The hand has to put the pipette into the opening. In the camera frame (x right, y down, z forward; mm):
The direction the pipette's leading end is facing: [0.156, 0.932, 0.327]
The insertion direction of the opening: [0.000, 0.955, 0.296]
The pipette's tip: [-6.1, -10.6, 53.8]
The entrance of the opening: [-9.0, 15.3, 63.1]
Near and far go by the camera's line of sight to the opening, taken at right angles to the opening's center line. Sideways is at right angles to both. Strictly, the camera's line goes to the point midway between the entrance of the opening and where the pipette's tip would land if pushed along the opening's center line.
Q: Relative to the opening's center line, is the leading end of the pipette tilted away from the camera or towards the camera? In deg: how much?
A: 1 degree away
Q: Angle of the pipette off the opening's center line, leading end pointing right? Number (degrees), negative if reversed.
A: +9
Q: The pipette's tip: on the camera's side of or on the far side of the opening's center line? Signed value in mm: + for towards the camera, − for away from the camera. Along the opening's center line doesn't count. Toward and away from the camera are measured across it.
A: +2
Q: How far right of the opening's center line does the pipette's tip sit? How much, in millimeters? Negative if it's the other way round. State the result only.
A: +3
